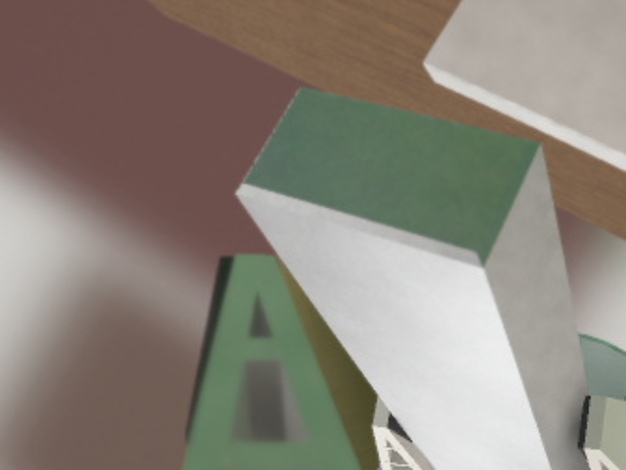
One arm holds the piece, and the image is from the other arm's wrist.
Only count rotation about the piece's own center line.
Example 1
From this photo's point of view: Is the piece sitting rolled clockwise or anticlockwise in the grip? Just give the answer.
Clockwise

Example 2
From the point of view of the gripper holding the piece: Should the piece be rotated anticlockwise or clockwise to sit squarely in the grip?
Clockwise

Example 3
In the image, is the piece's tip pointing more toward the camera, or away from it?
Toward

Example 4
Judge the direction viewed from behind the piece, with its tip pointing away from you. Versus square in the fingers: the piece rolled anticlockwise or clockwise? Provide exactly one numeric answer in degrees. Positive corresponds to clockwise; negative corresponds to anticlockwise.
-14

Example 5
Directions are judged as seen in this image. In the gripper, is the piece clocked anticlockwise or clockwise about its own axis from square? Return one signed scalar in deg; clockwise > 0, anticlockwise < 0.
14
